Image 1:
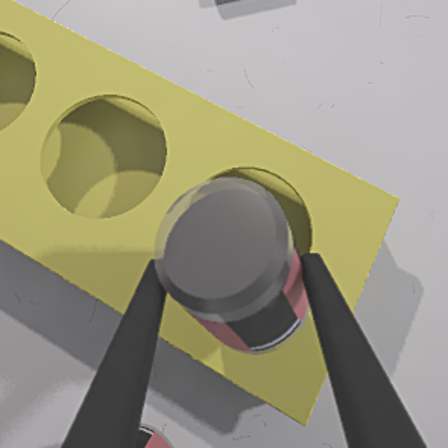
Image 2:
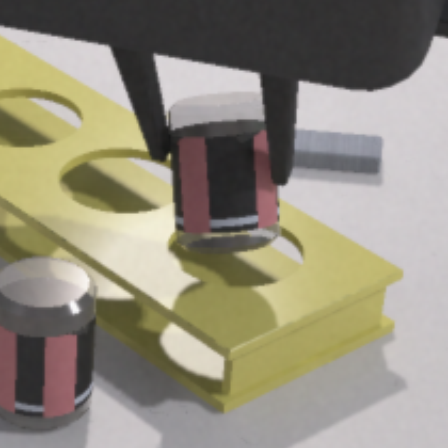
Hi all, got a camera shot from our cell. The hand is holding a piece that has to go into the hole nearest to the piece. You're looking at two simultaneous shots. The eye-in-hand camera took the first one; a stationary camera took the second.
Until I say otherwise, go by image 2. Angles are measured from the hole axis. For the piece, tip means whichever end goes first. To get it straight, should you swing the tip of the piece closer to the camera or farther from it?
farther
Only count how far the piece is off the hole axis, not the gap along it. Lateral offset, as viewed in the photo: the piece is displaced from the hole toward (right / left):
Left
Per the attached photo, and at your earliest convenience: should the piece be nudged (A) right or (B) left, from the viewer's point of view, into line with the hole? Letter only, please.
A
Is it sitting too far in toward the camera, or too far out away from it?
Too far in toward the camera
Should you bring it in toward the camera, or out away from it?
Out away from it
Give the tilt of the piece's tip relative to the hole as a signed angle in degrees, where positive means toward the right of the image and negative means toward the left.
+8.7°
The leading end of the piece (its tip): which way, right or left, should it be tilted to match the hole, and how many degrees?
Left, 8.7°
